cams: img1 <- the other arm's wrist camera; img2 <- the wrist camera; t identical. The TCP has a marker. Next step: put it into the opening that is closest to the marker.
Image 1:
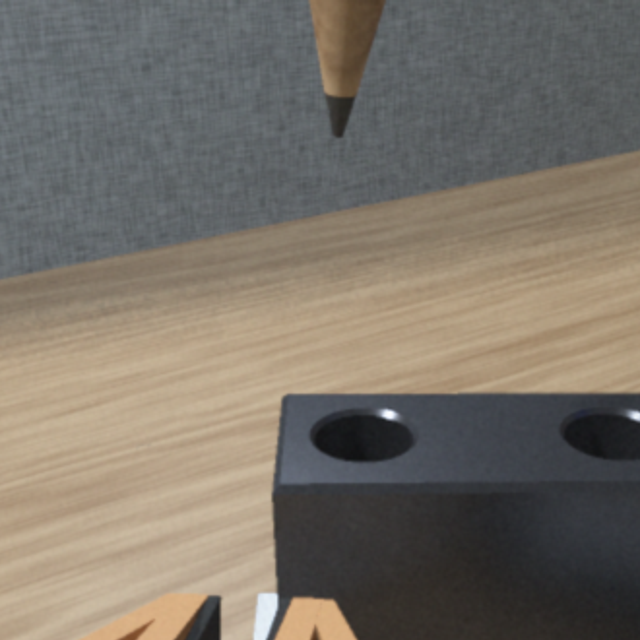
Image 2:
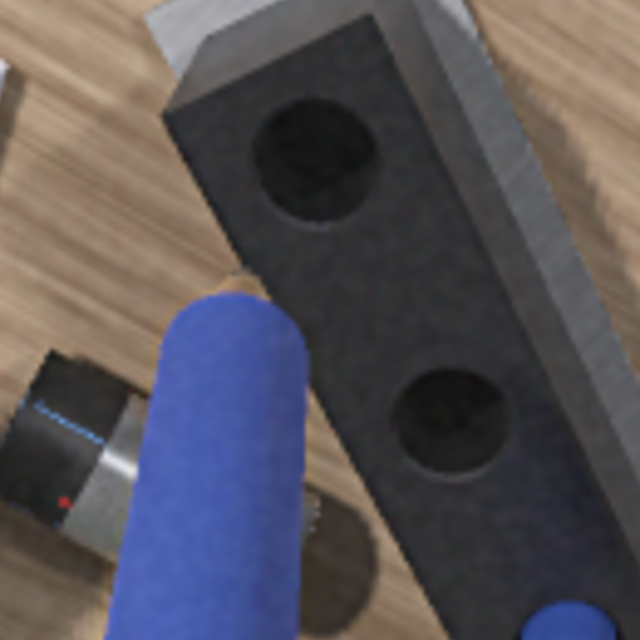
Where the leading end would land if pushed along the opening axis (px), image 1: x=342, y=443
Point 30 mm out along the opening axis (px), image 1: x=363, y=256
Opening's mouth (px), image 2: x=316, y=165
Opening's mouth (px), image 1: x=364, y=434
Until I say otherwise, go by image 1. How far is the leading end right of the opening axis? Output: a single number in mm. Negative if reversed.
-3
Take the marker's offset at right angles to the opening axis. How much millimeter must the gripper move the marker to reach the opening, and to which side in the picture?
3 mm to the right
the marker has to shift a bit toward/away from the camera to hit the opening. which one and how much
away, 3 mm
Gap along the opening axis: 48 mm
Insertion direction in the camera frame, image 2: [-0.01, -0.51, 0.86]
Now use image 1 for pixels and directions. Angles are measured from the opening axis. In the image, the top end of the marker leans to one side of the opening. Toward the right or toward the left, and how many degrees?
Toward the right, 5°
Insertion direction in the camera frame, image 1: [-0.03, 0.85, 0.52]
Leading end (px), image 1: x=337, y=136
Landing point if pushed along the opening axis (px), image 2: x=283, y=150
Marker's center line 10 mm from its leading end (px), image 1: x=342, y=59
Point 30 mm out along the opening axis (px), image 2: x=298, y=236
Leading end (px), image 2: x=245, y=271
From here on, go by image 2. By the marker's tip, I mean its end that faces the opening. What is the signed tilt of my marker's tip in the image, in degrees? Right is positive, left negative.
-4°
